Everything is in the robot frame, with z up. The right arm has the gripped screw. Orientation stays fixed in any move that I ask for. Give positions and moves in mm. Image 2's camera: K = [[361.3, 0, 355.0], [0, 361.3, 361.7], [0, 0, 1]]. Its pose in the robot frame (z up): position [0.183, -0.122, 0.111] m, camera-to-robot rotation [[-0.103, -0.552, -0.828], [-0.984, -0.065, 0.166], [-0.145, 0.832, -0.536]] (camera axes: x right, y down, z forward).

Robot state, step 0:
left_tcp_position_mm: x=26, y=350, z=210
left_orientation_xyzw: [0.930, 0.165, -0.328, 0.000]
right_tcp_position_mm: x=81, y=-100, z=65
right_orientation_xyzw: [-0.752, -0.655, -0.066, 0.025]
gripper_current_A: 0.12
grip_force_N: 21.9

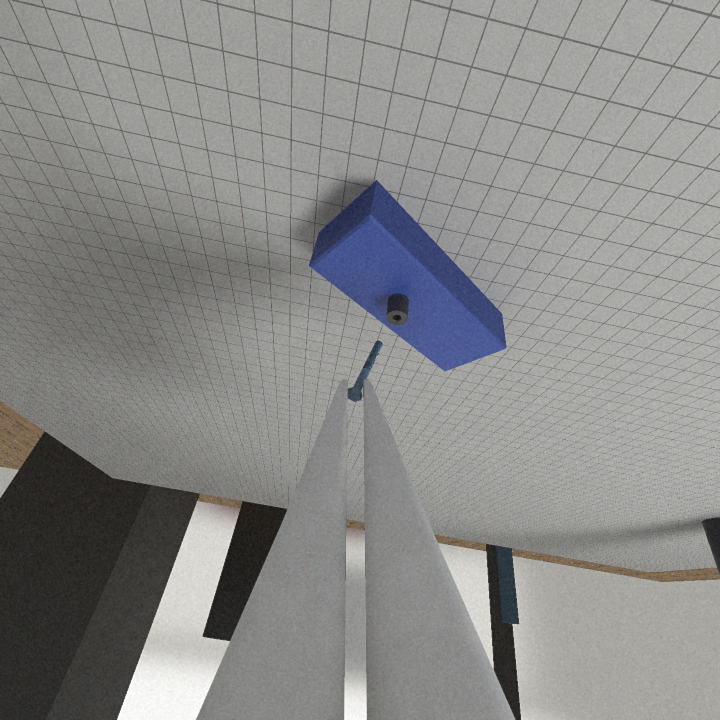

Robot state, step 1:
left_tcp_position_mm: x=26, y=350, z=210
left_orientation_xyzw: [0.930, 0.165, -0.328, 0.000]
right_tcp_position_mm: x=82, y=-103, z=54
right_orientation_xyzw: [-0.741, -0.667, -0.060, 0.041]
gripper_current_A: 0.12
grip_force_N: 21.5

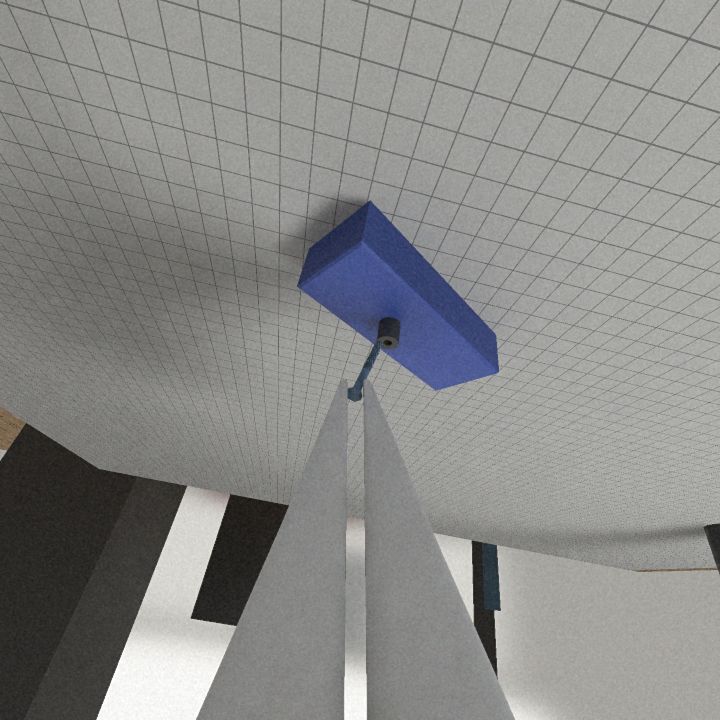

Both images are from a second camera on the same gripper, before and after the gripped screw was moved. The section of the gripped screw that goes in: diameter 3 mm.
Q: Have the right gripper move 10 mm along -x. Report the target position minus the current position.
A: x=-10, y=0, z=0
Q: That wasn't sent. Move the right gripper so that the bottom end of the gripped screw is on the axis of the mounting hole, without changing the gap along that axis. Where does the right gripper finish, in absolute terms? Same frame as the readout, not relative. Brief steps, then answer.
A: Now at x=82, y=-103, z=54
Move by x=-3, y=-3, z=0
x: 82 - 3 = 79
y: -103 - 3 = -106
z: 54 + 0 = 54
So: x=79, y=-106, z=54
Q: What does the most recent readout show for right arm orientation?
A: [-0.741, -0.667, -0.060, 0.041]
